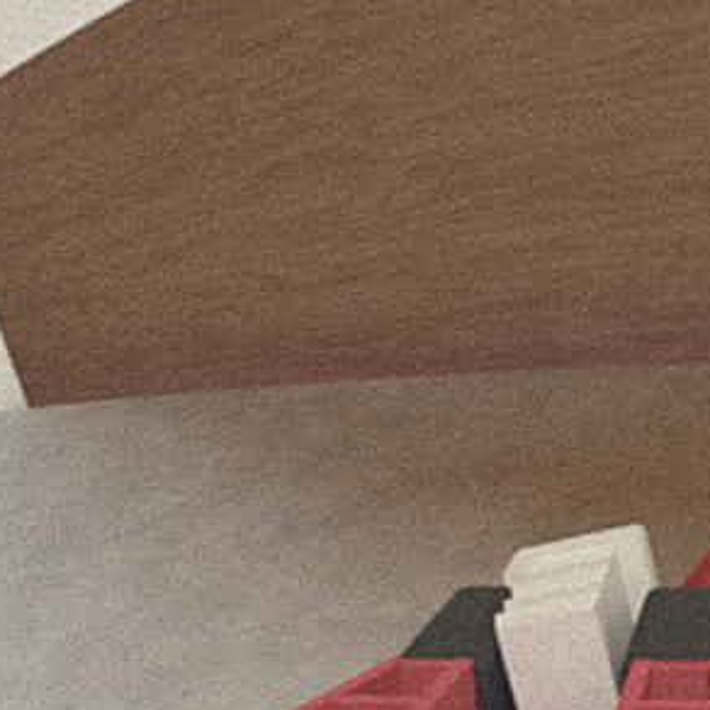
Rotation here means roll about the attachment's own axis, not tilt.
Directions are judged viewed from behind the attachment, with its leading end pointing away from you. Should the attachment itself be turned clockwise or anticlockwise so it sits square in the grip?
clockwise

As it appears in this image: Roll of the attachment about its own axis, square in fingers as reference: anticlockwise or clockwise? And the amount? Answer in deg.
anticlockwise, 12°
